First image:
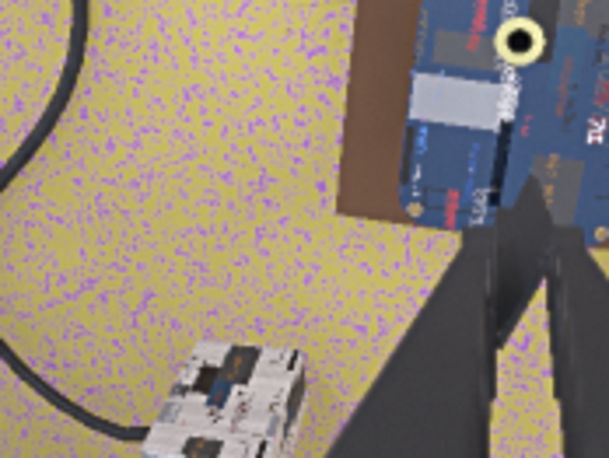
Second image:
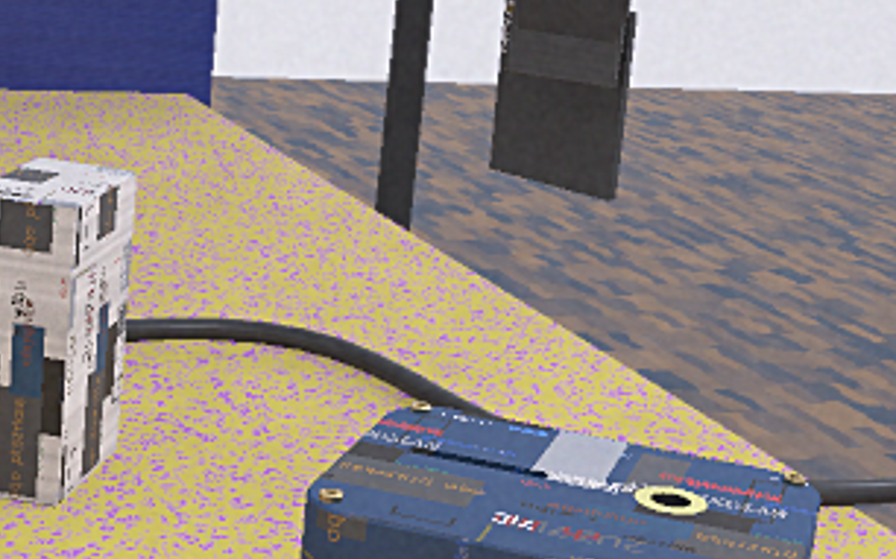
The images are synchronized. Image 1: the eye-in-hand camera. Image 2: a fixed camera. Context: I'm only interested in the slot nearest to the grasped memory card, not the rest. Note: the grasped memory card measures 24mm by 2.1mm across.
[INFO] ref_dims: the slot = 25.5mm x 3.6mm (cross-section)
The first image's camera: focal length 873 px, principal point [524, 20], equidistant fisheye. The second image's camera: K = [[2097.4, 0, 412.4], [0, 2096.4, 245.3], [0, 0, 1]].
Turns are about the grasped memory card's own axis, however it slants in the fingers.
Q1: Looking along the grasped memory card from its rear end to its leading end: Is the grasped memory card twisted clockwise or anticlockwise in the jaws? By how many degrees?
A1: clockwise, 27 degrees
